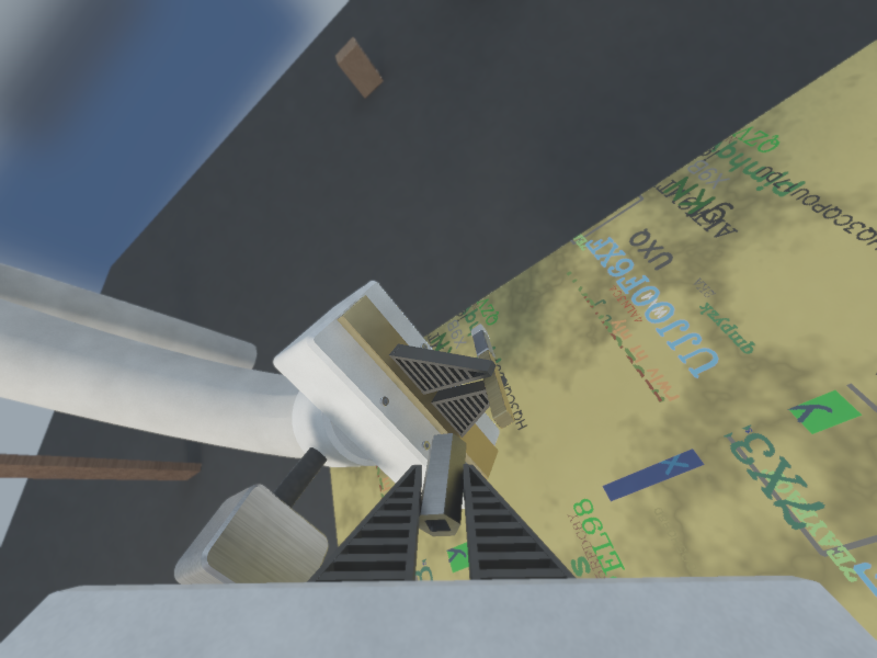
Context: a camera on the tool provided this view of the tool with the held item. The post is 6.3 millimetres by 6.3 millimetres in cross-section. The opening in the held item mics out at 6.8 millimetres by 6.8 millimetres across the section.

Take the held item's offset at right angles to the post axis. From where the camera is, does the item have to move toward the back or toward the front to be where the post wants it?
front
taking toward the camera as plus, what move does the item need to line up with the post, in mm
+6.1 mm
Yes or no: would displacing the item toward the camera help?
Yes
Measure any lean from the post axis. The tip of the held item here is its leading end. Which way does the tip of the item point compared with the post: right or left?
Right
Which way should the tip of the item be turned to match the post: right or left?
Left
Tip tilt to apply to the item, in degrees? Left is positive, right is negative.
+9°
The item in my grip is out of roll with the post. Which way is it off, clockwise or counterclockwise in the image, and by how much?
Clockwise, by 21°.
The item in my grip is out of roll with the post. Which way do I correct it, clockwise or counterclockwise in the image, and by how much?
Counterclockwise, by 21°.
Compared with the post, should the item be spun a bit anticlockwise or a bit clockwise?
anticlockwise
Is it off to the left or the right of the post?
left
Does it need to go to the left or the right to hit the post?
right
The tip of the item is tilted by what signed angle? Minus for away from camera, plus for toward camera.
+11°
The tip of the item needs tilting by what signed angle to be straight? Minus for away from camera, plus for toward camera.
-11°
